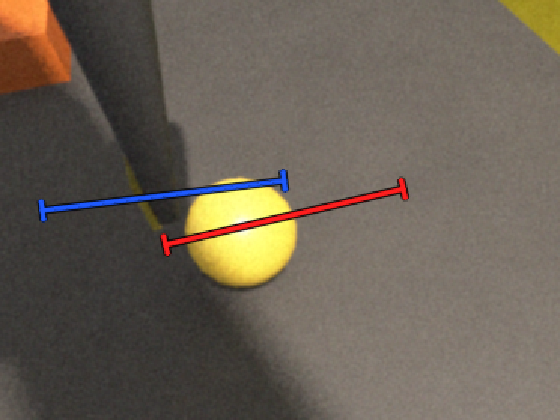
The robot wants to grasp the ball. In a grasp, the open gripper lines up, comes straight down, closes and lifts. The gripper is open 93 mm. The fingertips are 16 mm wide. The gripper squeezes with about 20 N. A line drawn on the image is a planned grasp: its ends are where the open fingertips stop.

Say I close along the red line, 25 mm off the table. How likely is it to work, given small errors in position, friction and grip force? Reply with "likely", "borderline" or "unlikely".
likely
